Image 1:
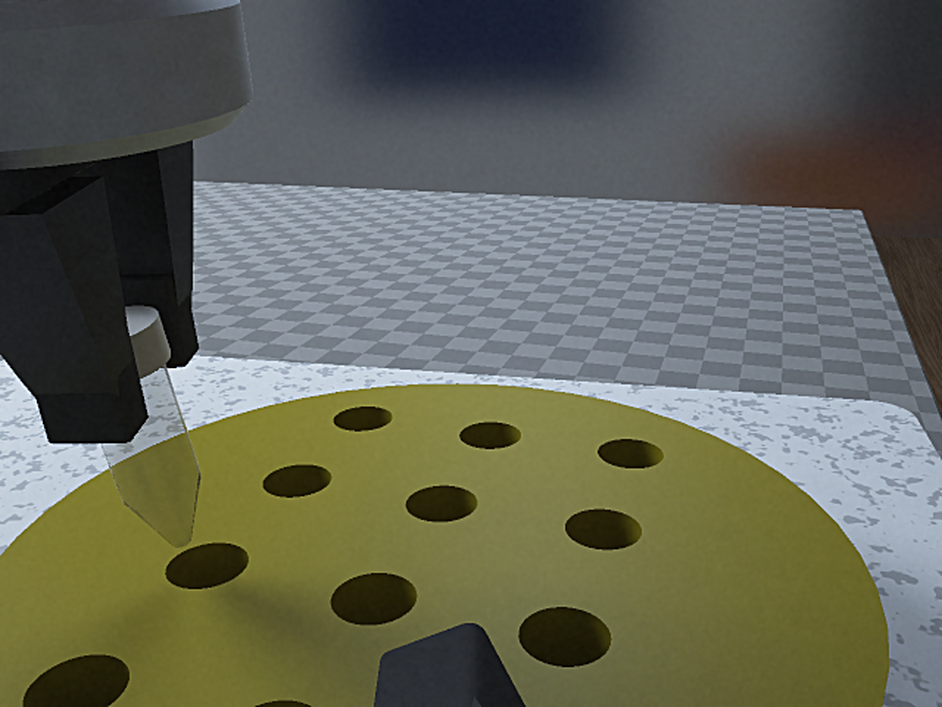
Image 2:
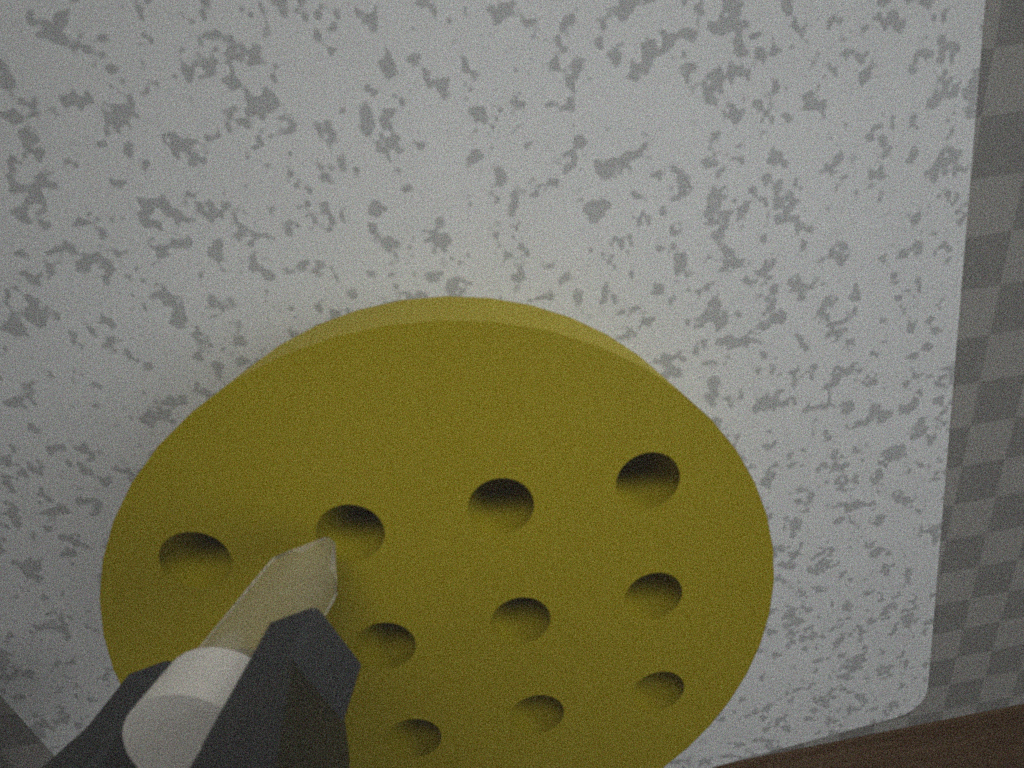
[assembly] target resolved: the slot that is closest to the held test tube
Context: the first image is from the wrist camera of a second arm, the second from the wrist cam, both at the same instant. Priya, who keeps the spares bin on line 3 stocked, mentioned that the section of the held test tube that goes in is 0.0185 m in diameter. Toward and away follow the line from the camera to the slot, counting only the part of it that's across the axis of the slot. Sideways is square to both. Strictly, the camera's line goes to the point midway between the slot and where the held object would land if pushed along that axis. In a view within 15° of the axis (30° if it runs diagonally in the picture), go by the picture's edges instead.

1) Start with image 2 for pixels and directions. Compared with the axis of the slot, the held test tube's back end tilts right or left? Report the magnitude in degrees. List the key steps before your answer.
Tip at (327, 544)
50 mm back along its center line: (216, 705)
If it were straight, that would be at (258, 719)
The difference has a component of 44.5 px left
At about 5.77 px/mm, that's 44.5 / 5.77 = 7.7 mm
Its back end leans asin(7.7 / 50) = 9° that way, so its tip points right
=> Left, 9°
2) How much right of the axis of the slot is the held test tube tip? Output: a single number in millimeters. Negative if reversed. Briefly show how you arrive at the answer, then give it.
Tip at (327, 544), slot at (350, 533)
Gap along the axis ≈ 8.4 mm
Pushed straight in, it lands at (334, 526)
Its miss has a component of 17.6 px left
Scale that way ≈ 3.48 px/mm
Offset = 17.6 / 3.48 = 5.1 mm
=> -5.1
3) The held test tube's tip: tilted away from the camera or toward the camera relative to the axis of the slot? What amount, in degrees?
Away, 1°
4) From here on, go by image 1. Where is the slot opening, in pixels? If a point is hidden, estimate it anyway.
(207, 565)
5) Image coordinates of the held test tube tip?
(181, 541)
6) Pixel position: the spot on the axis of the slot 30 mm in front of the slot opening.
(192, 456)
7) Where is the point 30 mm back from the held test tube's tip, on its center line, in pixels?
(144, 436)
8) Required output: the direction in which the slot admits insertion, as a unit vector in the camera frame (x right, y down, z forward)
[0.02, 0.94, 0.35]
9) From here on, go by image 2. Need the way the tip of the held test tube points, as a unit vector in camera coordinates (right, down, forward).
[0.04, -0.27, 0.96]
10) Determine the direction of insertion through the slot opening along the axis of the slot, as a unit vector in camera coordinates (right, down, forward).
[-0.10, -0.34, 0.93]
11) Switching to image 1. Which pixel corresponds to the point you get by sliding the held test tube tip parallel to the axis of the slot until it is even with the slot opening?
(186, 571)
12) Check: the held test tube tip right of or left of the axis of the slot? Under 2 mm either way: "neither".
Left
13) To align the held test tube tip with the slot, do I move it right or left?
Right
